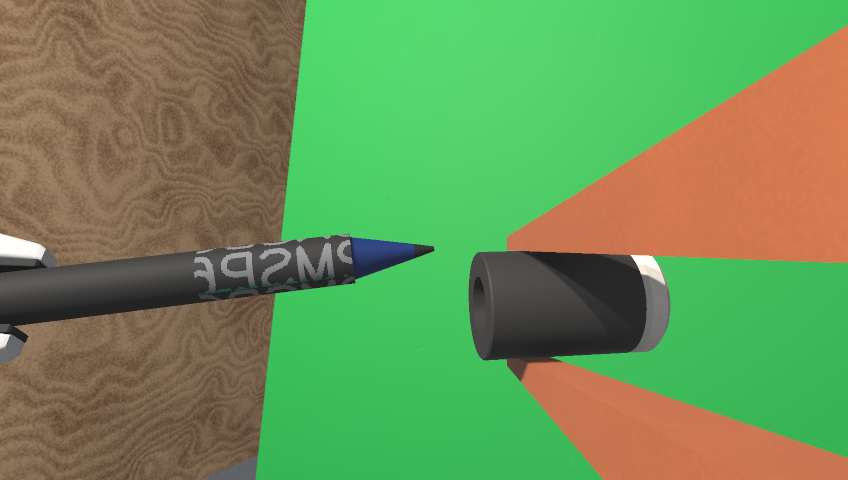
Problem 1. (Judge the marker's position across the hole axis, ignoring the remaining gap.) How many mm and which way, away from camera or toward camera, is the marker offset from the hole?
3.8 mm away from the camera.
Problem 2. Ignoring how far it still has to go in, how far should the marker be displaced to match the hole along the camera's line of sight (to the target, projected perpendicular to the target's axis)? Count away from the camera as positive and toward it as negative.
-3.8 mm
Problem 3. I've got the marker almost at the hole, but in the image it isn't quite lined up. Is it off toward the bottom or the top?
top
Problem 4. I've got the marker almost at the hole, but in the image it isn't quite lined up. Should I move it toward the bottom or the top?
bottom
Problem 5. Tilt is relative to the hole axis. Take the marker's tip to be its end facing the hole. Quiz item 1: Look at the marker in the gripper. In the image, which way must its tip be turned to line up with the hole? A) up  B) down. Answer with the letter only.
B
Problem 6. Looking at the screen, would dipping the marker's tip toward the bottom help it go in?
Yes
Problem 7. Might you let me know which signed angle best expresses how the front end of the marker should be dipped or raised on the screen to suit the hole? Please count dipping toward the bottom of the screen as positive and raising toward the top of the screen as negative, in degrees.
+5°
